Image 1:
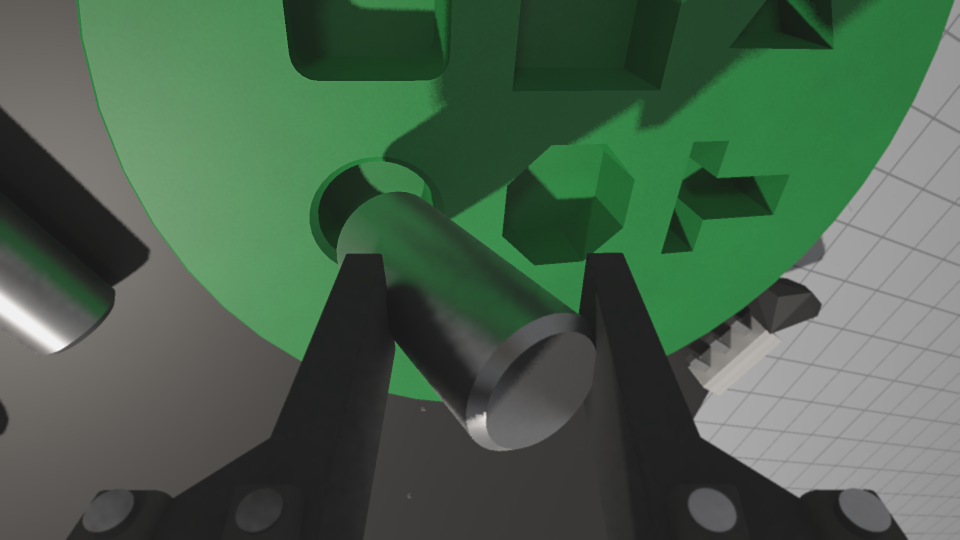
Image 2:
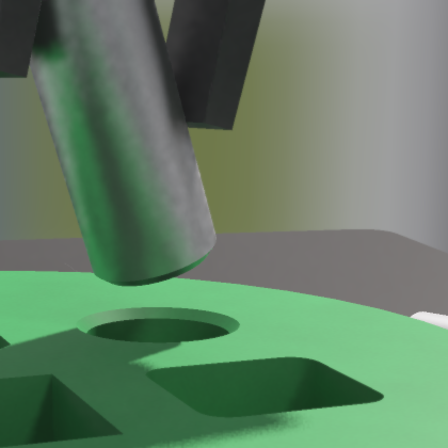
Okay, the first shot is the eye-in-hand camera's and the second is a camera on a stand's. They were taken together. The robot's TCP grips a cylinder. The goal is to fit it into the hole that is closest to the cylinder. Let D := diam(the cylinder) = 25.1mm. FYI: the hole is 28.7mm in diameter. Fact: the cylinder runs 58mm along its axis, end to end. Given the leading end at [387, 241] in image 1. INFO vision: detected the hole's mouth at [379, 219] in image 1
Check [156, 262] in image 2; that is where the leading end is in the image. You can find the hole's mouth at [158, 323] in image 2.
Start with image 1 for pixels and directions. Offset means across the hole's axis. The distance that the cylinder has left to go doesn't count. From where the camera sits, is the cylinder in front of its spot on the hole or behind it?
in front
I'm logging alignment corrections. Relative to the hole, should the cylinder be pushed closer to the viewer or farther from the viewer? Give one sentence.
It should be pushed farther from the viewer.
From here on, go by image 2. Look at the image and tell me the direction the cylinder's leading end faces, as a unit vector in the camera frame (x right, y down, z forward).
[0.24, 0.87, 0.44]
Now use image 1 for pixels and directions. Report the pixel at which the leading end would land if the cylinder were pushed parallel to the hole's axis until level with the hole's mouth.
[382, 214]
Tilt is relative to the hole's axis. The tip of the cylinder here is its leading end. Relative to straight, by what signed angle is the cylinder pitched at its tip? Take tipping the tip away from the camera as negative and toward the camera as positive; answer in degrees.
-2.8°
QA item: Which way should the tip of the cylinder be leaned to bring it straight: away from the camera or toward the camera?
The tip should be leaned 2.8° toward the camera.
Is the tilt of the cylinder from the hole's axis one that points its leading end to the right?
No
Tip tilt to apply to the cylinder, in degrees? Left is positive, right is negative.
-18.5°
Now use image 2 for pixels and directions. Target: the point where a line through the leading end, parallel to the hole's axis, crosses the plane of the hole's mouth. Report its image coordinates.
[156, 325]
